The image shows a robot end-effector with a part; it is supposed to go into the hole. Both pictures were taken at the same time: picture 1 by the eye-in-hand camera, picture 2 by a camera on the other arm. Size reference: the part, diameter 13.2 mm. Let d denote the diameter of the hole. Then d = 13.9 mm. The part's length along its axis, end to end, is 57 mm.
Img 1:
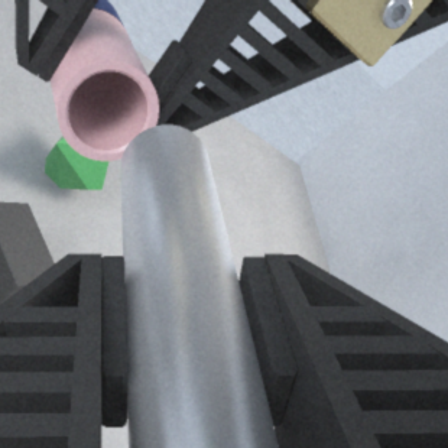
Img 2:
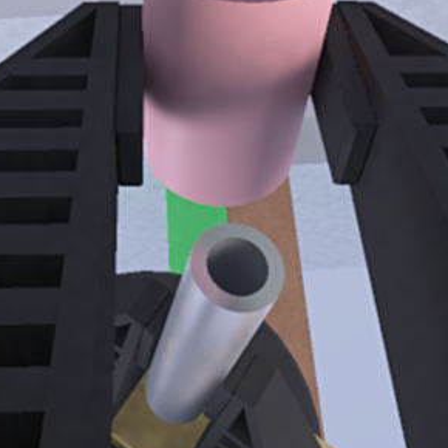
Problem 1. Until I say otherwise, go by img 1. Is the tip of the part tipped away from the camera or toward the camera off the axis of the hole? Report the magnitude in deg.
Away, 3°
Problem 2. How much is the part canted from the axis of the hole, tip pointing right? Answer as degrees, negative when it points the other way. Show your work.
Tip at (164, 167)
50 mm back along its center line: (201, 440)
If it were straight, that would be at (277, 434)
The difference has a component of 73.2 px left
At about 11.03 px/mm, that's 73.2 / 11.03 = 6.6 mm
Its back end leans asin(6.6 / 50) = 8° that way, so its tip points right
Final answer: +8
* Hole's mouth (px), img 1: (108, 113)
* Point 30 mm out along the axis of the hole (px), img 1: (139, 206)
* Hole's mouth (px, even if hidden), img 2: (218, 144)
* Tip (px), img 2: (237, 265)
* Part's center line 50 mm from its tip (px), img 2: (182, 378)
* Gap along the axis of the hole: 21.3 mm
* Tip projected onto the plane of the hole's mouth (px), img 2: (255, 169)
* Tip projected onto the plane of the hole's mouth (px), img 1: (139, 107)
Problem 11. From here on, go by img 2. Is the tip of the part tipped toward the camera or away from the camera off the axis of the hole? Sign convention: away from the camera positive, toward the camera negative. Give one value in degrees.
-3
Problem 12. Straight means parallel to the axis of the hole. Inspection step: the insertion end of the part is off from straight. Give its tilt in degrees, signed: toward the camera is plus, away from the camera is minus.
3°
